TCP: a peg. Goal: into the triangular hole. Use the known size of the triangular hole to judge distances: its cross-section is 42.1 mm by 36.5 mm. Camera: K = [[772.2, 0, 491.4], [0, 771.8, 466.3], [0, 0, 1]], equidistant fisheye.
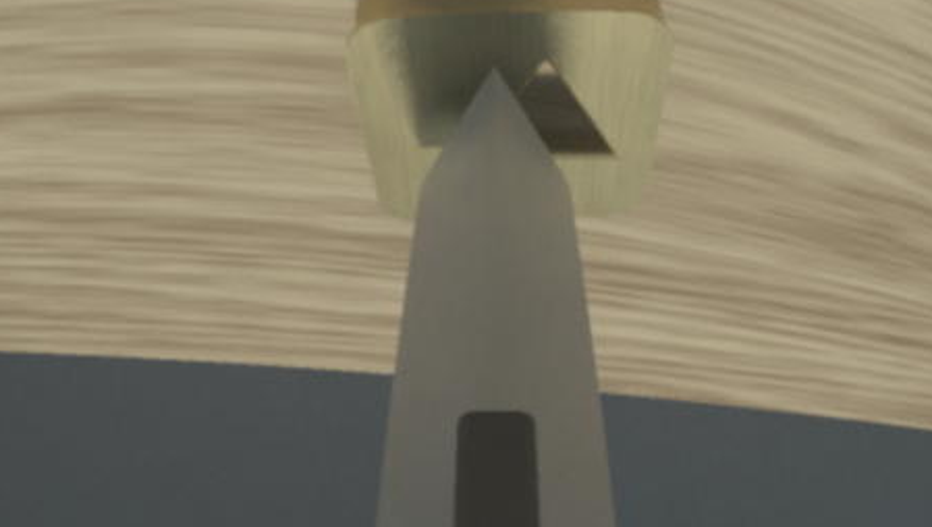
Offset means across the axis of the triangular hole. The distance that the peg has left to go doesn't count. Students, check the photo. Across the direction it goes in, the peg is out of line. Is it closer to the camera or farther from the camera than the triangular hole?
Closer
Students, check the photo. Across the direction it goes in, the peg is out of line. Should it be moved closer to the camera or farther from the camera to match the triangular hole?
Farther
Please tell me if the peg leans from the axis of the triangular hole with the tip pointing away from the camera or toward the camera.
away
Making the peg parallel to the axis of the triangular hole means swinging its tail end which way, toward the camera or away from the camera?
away
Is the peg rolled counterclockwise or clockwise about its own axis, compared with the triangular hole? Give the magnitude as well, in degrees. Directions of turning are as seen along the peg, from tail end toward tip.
2° clockwise
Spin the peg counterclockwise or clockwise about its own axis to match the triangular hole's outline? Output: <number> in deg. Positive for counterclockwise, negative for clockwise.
2
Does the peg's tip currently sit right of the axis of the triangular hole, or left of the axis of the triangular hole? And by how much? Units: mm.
14 mm left
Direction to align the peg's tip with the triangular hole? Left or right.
right
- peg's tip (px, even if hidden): (494, 145)
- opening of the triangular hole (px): (544, 127)
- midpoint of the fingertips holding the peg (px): (496, 508)
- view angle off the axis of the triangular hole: 43°
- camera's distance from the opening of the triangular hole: 22.3 cm
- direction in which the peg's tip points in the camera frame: [0.00, -0.78, 0.63]
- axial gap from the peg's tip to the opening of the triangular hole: 10 mm
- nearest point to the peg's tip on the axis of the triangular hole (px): (547, 152)
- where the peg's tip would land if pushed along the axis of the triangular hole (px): (493, 121)
